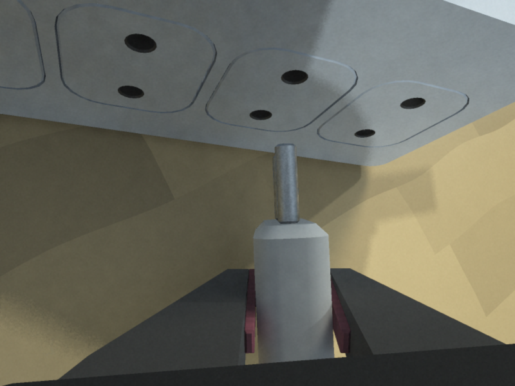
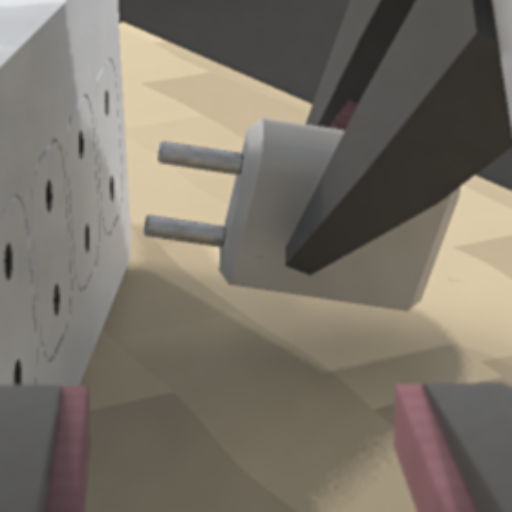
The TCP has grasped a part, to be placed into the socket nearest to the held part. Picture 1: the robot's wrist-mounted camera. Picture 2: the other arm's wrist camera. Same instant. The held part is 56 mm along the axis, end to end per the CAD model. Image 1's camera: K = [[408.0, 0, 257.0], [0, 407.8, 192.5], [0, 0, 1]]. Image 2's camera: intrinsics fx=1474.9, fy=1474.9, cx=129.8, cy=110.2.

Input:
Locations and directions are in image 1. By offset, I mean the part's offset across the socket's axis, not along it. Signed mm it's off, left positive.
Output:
-1.3 mm
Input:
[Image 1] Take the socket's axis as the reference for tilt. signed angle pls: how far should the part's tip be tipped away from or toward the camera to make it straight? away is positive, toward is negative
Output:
+13.9°
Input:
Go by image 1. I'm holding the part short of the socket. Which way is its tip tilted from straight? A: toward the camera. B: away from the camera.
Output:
A
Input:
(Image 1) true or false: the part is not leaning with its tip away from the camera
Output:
true
